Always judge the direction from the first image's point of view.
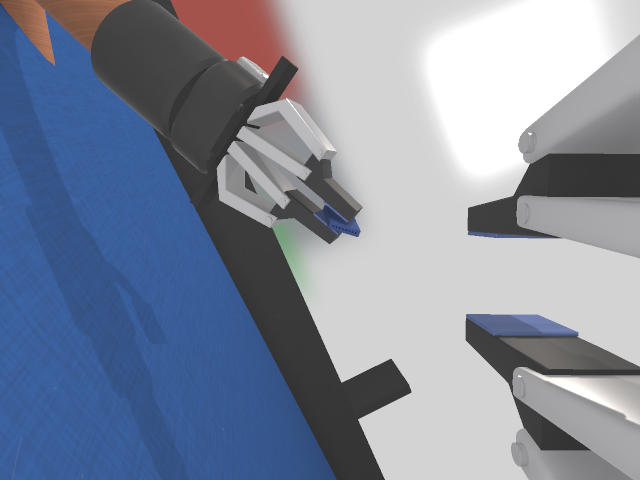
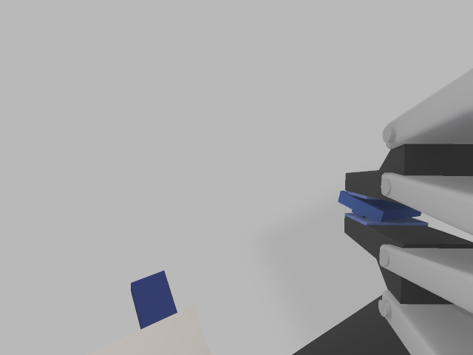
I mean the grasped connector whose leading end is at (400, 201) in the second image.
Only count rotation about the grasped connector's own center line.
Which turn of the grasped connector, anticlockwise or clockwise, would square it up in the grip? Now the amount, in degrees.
Clockwise, 16 degrees
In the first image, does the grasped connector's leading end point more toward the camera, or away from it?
Toward
